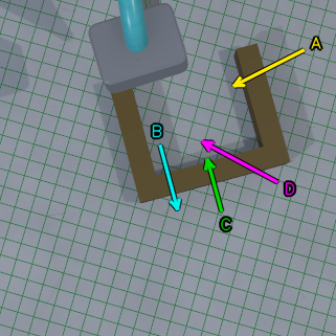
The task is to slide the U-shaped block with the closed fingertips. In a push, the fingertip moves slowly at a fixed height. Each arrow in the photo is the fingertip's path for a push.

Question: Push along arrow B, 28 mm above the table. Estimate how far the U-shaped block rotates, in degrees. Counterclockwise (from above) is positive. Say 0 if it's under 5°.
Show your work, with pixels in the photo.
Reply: The push goes from (160, 145) to (177, 208).
In the photo, it goes mostly down.
The center of mass is at (202, 139).
The push's line passes left of the center of mass.
Pushing down, left of the center of mass, turns it counterclockwise.
Answer: 18
